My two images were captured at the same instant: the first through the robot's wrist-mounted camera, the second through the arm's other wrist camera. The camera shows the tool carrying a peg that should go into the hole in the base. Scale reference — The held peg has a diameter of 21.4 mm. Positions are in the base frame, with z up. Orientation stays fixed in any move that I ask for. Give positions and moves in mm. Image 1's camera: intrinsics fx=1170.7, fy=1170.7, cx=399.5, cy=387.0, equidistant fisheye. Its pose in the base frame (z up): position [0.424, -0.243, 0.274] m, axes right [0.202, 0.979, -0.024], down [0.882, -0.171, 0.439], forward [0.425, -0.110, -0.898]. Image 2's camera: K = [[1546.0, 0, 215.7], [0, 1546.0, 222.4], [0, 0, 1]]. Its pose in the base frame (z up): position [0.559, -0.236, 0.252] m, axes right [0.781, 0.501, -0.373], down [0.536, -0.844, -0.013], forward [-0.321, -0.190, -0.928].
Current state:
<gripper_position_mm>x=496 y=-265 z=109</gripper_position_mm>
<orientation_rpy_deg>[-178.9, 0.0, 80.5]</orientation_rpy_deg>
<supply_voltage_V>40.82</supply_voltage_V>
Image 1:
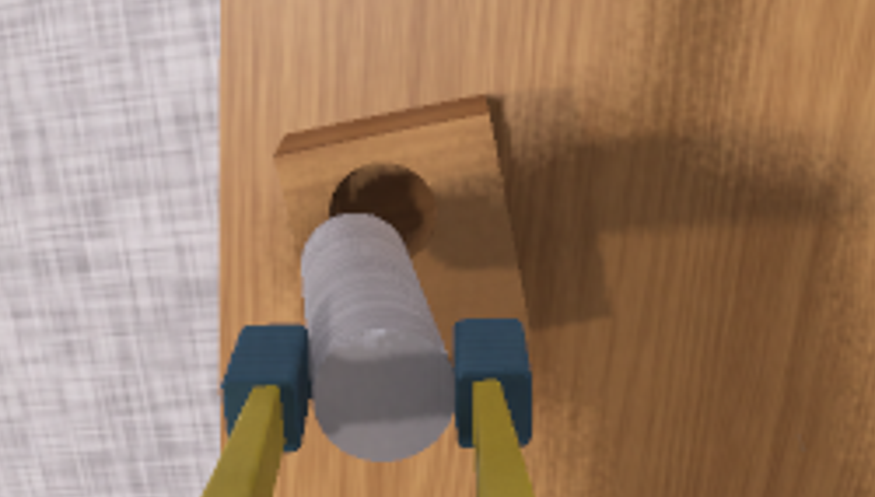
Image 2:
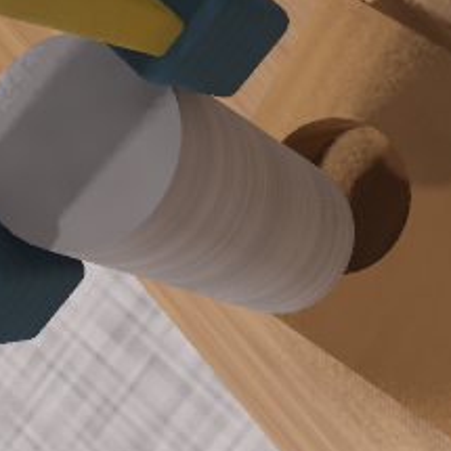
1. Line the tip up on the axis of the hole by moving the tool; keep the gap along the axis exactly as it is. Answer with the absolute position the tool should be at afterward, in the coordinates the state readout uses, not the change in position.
x=494 y=-260 z=109
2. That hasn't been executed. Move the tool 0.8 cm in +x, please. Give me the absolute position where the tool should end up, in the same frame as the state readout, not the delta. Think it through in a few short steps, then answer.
Now at x=496 y=-265 z=109
Move by x=8 y=0 z=0
x: 496 + 8 = 504
y: -265 + 0 = -265
z: 109 + 0 = 109
=> x=504 y=-265 z=109
